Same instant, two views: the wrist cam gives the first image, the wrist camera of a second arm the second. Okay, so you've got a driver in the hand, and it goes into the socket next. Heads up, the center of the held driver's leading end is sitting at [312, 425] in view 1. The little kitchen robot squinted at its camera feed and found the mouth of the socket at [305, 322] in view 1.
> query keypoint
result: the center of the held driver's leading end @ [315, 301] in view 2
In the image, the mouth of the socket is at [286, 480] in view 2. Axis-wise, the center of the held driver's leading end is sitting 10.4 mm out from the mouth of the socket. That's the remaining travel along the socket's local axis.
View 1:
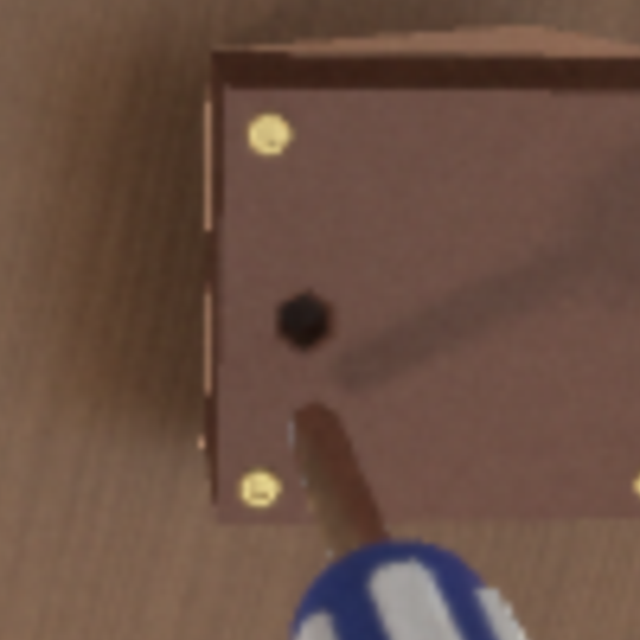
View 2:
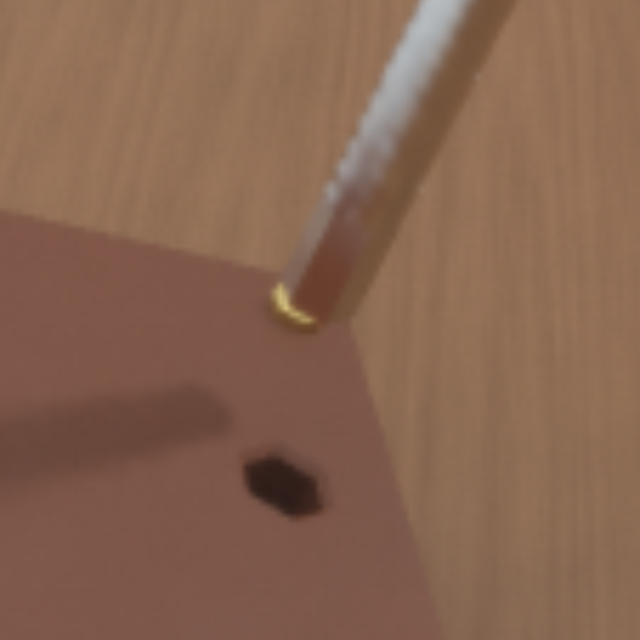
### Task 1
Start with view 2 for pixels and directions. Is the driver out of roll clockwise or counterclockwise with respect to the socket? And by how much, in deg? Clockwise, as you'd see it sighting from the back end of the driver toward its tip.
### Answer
0 deg
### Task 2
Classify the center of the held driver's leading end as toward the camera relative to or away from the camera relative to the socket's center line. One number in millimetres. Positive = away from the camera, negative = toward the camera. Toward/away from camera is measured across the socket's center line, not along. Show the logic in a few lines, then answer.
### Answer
View 2: tip at [315, 301], socket at [286, 480]
View 1: tip at [312, 425], socket at [305, 322]
Let g be the gap along the axis, d the offset away from view 2's camera, and s the offset to the right in view 2
s ≈ -5.1 mm
In view 2 it looks 13.4 mm out along the axis: 0.81 g + 0.58 d + 0.01 s = 13.4
In view 1 it looks -3.1 mm across the axis (right is positive): -0.75 d - 0.66 s = -3.1
Solving: g = 10.4 mm, d = 8.6 mm
Answer: 8.6
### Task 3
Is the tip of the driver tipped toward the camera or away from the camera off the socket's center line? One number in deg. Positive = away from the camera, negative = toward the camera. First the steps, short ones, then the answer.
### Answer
If it were straight, the driver would be seen about 58° from end-on
It's seen about 57° from end-on
Its back end leans 58 - 57 = 1° toward the camera, so its tip points away from the camera
Answer: 1
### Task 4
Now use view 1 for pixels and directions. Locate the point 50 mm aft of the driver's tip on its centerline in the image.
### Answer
[381, 605]
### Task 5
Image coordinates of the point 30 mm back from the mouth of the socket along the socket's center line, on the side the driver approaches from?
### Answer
[331, 402]
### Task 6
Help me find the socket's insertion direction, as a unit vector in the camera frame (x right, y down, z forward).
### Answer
[0.02, -0.23, 0.97]
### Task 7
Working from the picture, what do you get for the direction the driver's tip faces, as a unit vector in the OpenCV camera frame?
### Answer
[-0.02, -0.24, 0.97]
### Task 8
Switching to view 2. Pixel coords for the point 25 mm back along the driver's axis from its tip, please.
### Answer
[438, 58]
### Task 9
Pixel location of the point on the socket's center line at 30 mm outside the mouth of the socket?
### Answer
[450, 194]
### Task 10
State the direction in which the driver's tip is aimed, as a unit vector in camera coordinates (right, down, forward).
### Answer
[-0.43, 0.83, 0.36]
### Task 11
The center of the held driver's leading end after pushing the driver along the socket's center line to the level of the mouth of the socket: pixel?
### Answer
[262, 395]
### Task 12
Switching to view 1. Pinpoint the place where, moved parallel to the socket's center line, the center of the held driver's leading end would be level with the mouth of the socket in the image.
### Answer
[304, 397]
